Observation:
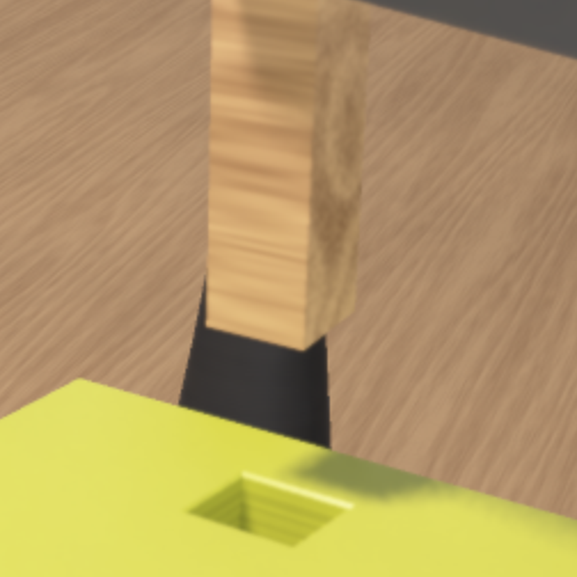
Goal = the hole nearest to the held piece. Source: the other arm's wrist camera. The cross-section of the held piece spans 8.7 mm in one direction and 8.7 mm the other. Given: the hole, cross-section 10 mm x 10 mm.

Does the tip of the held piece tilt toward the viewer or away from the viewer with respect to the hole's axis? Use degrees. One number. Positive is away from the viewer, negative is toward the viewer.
5.3
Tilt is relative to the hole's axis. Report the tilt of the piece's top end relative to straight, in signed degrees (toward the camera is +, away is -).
+5.3°
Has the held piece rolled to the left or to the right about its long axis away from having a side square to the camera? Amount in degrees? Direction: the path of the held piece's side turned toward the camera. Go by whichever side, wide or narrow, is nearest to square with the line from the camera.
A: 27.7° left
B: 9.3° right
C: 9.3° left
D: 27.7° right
A
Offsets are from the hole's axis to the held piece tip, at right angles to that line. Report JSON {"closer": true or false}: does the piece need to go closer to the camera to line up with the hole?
{"closer": true}
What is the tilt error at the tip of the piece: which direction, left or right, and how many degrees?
Right, 2.8°
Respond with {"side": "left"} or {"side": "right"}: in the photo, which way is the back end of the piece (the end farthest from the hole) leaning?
{"side": "left"}
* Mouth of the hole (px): x=266, y=508
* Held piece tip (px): x=280, y=318
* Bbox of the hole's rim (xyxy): [184, 473, 349, 545]
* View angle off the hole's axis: 64.7°
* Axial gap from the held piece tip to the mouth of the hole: 16.0 mm
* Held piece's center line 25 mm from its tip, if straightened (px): x=307, y=23
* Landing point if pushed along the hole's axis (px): x=264, y=491
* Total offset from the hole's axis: 3.3 mm
